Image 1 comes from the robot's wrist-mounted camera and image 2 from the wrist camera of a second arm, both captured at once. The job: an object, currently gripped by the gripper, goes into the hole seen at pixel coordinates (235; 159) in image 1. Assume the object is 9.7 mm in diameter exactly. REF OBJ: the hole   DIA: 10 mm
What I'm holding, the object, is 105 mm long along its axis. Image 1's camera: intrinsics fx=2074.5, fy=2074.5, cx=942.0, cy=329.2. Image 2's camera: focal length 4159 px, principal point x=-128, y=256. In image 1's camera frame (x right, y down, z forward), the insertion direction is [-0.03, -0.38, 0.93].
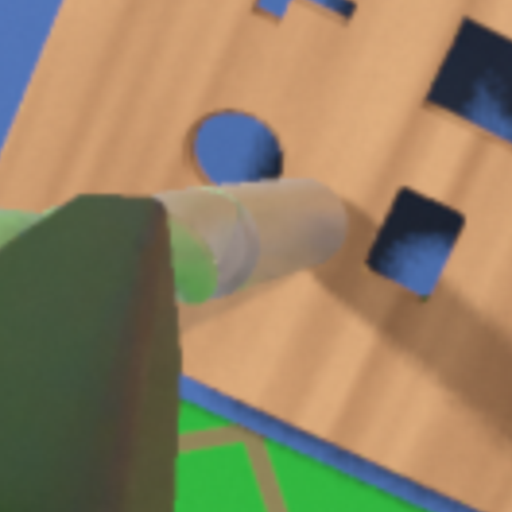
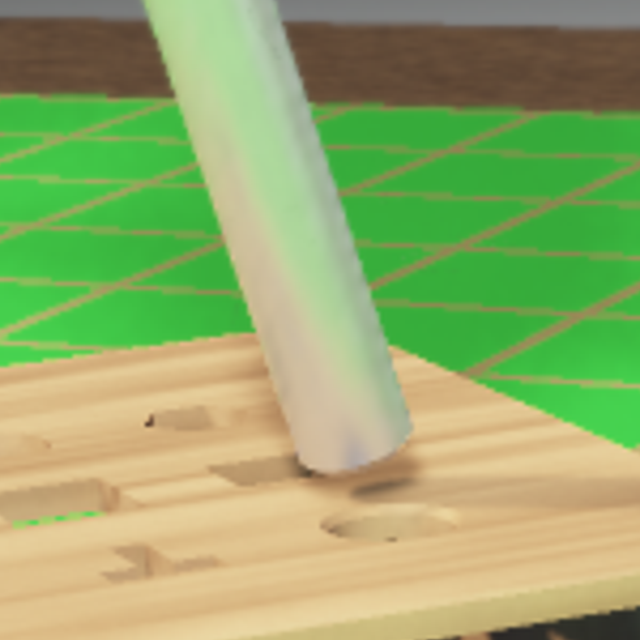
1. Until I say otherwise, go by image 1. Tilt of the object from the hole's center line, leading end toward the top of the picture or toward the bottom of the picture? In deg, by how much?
Down, 17°
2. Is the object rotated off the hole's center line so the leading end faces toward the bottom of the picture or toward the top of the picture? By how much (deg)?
Down, 17°
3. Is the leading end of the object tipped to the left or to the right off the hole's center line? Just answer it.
Left
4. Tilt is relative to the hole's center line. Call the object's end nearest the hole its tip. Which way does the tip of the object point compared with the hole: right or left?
Left
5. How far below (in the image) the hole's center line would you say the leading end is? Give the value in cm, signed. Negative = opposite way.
0.60
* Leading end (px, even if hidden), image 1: x=303, y=222
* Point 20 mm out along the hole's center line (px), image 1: x=178, y=220
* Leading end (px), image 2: x=359, y=452
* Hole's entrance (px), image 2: x=391, y=521
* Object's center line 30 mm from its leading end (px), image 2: x=249, y=121
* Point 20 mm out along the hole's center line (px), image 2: x=379, y=275
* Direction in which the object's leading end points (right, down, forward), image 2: [0.33, 0.89, 0.33]
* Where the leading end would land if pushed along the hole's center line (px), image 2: x=361, y=493
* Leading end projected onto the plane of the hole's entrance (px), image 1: x=311, y=211
